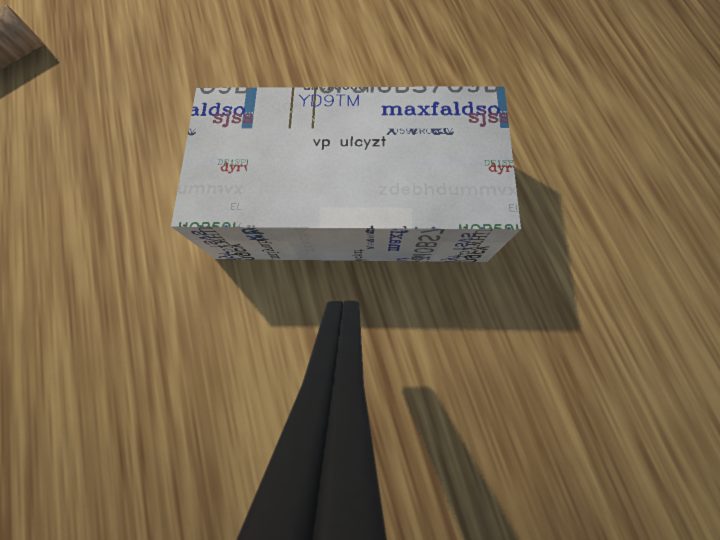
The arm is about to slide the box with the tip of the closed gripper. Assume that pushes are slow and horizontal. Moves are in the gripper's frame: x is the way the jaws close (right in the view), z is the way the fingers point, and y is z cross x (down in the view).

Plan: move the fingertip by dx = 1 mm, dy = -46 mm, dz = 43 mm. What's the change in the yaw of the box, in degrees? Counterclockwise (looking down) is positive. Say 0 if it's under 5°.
0

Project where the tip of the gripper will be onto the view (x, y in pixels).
(347, 160)

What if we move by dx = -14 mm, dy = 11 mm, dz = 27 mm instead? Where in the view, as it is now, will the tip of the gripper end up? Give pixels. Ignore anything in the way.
(316, 293)

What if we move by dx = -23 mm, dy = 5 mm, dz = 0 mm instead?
(284, 316)

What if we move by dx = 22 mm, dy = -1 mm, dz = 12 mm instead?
(397, 286)

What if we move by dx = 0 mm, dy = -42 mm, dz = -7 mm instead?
(336, 202)

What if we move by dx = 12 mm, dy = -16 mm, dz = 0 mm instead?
(375, 266)

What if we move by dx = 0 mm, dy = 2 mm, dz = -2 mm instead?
(343, 310)
